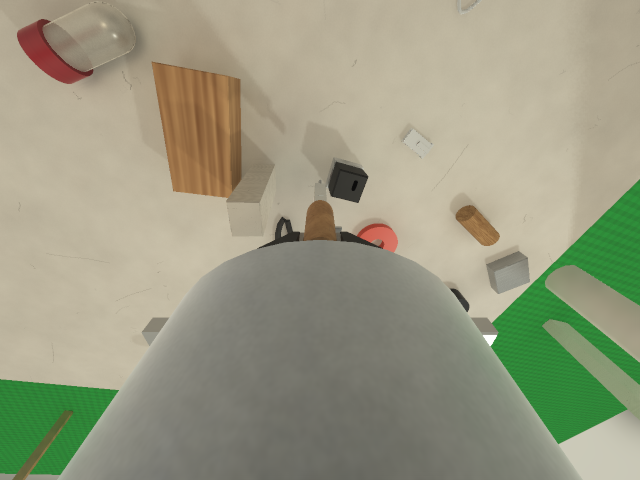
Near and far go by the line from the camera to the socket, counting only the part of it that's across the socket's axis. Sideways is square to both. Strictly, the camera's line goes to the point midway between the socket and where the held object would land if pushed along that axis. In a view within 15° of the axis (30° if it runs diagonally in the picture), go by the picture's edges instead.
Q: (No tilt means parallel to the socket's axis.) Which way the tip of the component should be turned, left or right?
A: It should be turned to the left.
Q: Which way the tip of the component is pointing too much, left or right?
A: It points too much to the right.
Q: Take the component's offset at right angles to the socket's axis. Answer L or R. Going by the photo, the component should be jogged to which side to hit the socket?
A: R
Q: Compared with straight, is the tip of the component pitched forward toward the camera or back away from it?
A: The tip is pitched back away from the camera.
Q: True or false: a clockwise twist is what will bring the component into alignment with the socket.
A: True
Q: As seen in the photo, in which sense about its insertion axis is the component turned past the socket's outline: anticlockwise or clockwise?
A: anticlockwise
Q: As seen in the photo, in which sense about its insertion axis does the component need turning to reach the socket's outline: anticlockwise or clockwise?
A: clockwise
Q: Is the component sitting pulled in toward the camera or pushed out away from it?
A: Pulled in toward the camera, 14.0 mm.
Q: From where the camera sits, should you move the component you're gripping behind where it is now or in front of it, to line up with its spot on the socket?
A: Behind
